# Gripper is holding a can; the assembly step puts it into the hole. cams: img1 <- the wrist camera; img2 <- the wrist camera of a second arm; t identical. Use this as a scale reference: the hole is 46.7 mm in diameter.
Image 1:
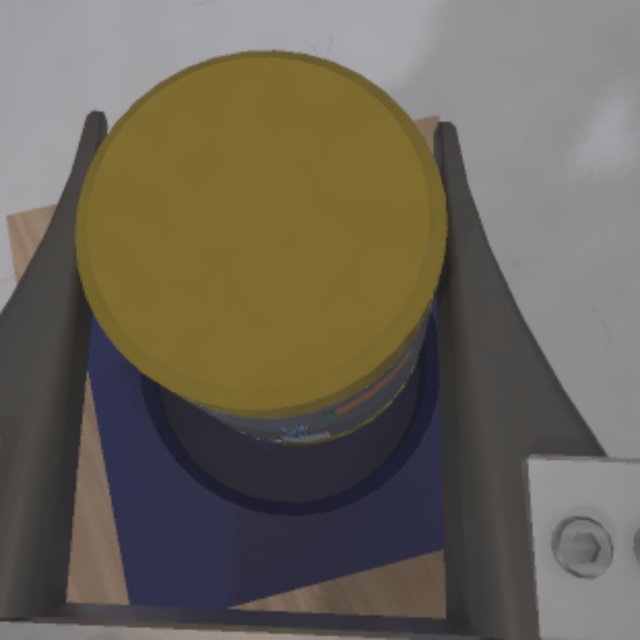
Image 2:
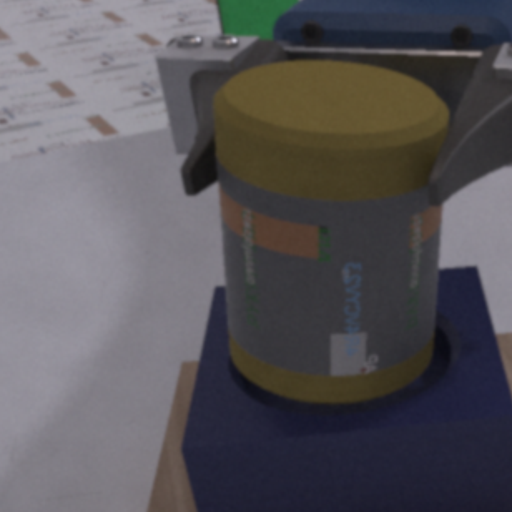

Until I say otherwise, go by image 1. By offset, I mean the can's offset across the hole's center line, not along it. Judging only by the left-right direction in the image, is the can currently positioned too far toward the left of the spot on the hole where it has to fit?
No

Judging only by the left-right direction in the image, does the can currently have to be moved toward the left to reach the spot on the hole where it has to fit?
Yes

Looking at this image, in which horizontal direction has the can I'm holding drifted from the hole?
To the right.

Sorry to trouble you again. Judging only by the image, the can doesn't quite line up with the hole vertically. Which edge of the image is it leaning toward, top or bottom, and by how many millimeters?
Top, 6 mm

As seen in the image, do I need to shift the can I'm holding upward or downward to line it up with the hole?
downward

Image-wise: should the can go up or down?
Down

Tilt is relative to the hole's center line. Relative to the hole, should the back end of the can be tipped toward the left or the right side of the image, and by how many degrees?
Toward the right side, 7 degrees
